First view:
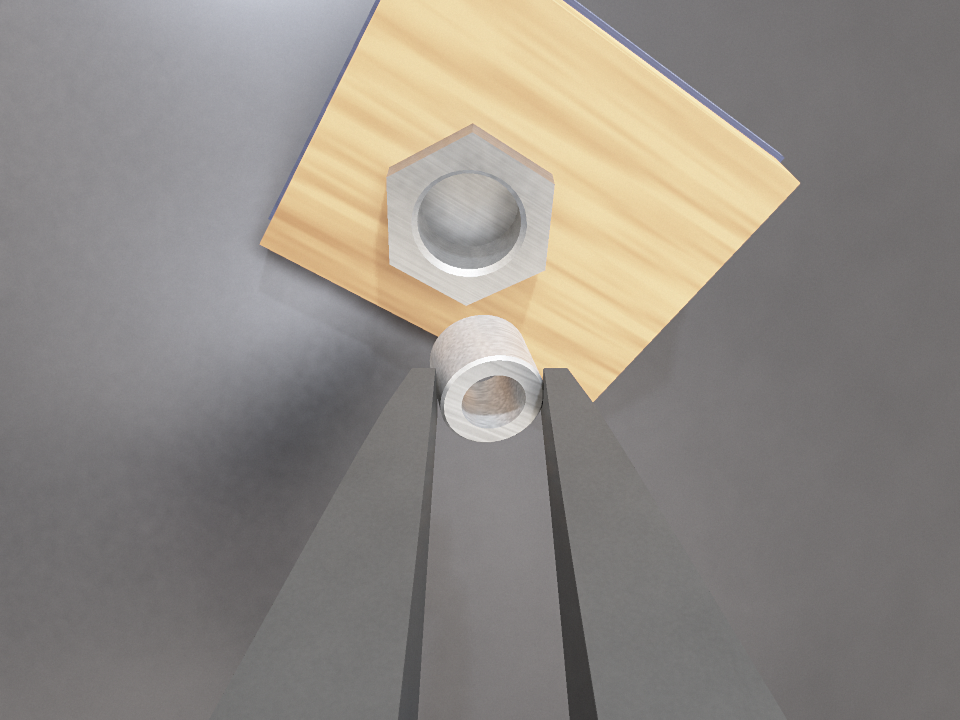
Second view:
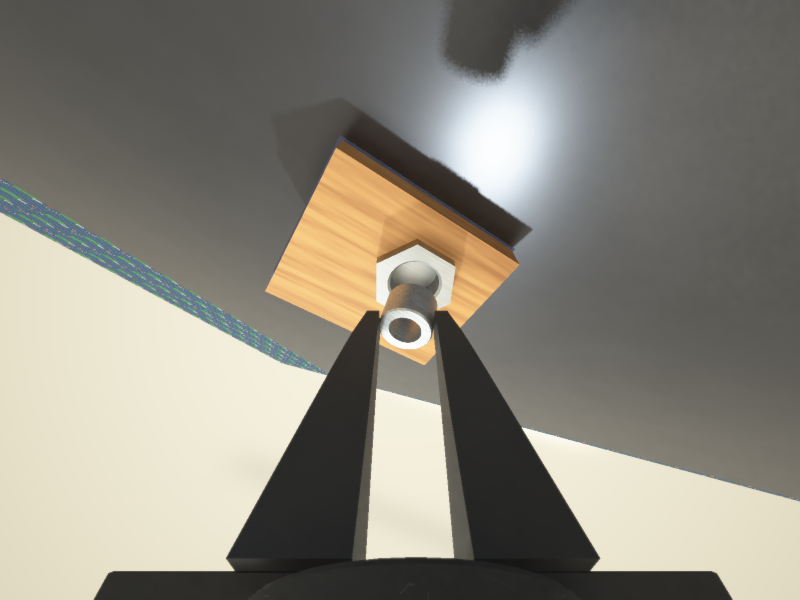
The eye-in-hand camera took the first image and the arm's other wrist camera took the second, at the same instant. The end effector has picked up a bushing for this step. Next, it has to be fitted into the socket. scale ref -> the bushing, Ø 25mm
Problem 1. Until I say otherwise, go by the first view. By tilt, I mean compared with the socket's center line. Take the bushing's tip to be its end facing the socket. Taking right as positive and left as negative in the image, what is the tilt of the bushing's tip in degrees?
-11°
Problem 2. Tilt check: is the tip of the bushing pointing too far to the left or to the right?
left
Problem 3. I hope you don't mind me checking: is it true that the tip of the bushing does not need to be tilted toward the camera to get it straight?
No
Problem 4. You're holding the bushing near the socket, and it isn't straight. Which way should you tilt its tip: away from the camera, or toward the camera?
toward
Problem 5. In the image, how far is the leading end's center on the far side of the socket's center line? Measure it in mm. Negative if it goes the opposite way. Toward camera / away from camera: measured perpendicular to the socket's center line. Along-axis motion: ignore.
16
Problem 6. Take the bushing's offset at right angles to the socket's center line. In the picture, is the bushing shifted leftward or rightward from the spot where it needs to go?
It's shifted rightward.
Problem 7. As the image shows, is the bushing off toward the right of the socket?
Yes
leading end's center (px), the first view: (478,357)
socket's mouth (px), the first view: (469,225)
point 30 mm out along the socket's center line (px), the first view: (467,276)
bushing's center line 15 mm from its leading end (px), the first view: (490,391)
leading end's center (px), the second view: (412,304)
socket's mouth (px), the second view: (414,284)
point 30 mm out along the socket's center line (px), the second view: (416,314)
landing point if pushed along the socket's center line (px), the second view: (410,261)
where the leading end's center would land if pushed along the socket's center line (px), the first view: (478,274)
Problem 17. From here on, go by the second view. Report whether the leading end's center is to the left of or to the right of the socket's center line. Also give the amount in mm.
left, 2 mm
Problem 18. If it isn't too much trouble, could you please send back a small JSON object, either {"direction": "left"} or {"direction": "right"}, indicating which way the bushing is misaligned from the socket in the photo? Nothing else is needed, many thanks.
{"direction": "left"}
